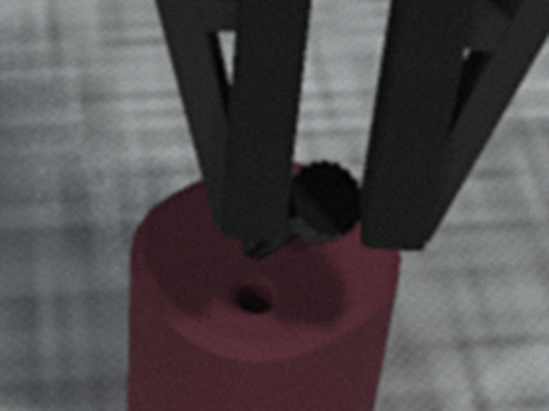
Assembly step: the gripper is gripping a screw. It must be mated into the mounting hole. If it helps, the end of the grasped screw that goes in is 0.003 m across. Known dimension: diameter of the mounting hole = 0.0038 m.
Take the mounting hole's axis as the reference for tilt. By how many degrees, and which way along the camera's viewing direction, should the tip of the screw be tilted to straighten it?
23° toward the camera
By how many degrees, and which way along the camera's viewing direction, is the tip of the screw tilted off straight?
23° away from the camera
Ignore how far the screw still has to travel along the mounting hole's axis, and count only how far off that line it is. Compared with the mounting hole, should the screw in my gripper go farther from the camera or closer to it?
It should go closer to the camera.
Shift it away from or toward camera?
Toward
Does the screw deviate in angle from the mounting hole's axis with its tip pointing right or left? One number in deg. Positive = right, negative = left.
-21
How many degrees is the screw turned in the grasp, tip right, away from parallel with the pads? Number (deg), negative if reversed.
-20
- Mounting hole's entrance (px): [255, 294]
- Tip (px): [255, 245]
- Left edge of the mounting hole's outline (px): [235, 292]
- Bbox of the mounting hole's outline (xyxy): [235, 279, 274, 309]
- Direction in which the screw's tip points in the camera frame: [-0.37, 0.33, 0.87]
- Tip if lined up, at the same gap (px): [257, 271]
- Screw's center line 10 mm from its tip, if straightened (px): [262, 174]
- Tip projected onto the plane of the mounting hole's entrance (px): [252, 268]
